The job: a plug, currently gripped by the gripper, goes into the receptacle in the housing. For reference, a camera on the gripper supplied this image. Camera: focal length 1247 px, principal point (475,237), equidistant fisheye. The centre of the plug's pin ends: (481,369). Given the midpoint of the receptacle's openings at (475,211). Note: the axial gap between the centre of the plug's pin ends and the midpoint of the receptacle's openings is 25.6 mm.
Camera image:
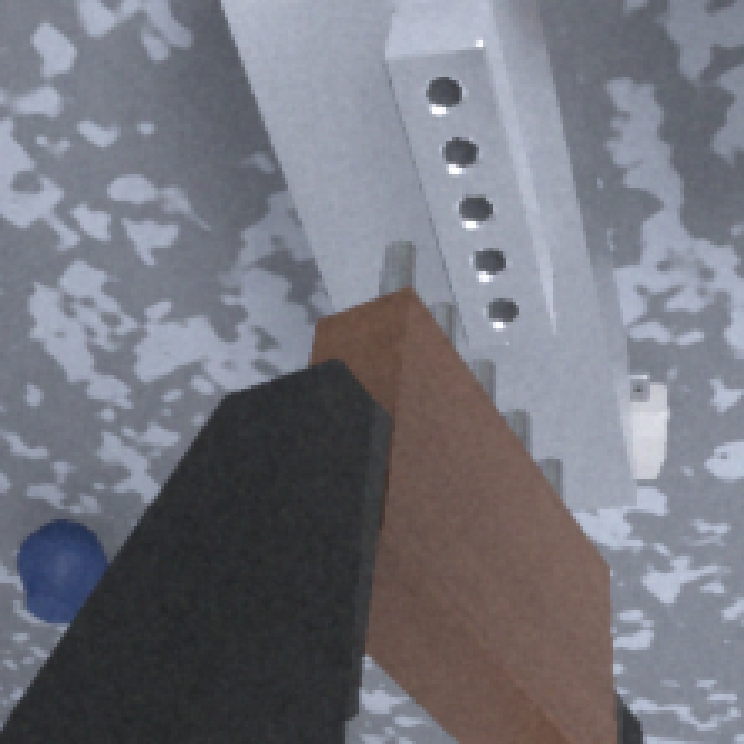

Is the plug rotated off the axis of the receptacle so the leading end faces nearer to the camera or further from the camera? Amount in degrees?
further, 1 degree
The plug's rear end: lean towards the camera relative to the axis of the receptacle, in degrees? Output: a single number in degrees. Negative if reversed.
+1
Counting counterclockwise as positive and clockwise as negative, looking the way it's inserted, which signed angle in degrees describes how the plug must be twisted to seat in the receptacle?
-15°
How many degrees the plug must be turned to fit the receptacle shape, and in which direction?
15° clockwise
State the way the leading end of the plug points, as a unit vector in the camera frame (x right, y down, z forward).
[0.03, -0.61, 0.79]
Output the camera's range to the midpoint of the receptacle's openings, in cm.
14.2 cm
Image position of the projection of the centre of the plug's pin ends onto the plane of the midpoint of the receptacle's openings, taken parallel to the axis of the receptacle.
(489,208)
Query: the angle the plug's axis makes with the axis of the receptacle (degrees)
1 degree
